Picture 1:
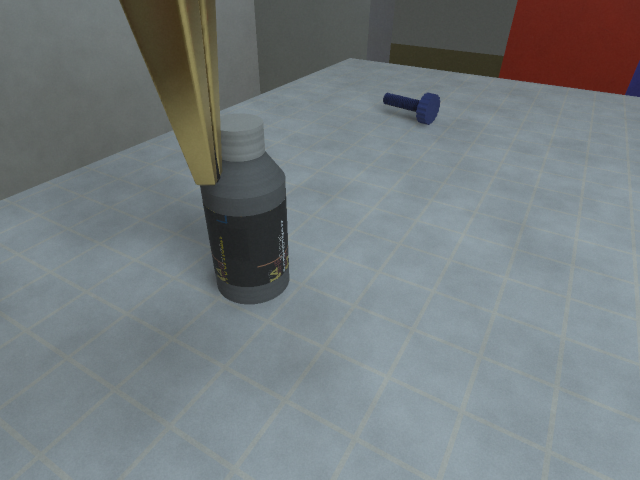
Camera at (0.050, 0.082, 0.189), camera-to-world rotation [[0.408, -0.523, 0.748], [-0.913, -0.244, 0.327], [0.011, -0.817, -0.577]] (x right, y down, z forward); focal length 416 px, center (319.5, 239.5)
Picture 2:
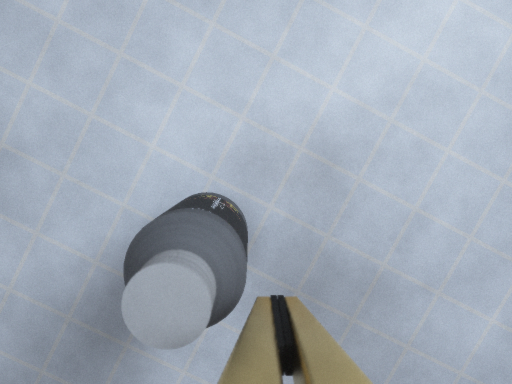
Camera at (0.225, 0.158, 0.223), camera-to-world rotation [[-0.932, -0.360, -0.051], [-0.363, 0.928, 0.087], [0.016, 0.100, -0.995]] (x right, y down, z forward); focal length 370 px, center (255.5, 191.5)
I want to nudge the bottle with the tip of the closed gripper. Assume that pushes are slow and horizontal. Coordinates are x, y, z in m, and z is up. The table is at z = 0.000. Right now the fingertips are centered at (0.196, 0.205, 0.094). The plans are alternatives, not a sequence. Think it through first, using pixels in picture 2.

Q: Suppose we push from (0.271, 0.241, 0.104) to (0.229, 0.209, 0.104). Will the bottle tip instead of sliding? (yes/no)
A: Center of mass: (196, 252)
Path: (28, 338) to (183, 295)
The push is 0.104 m up, and the edge of the base is 0.025 m past the center of mass.
Tipping takes table friction over about 0.2, and most tables have more.
Answer: yes

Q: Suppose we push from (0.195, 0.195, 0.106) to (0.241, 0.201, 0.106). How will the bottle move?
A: Center of mass: (196, 252)
Path: (293, 295) to (153, 261)
The push is 0.106 m up, and the edge of the base is 0.025 m past the center of mass.
Tipping takes table friction over about 0.2, and most tables have more.
Answer: It starts to tip over.

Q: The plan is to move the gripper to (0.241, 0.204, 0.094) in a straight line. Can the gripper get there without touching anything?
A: Path of the gripper's tip: (276, 307) to (159, 261)
Height above the table: 0.094 m to 0.094 m
After 0.013 m, a finger hits the bottle at (210, 306).
Answer: No.

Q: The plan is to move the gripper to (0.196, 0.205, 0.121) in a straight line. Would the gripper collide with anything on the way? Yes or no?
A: Path of the gripper's tip: (276, 307) to (283, 345)
Height above the table: 0.094 m to 0.121 m
Nothing is in the way.
Answer: No
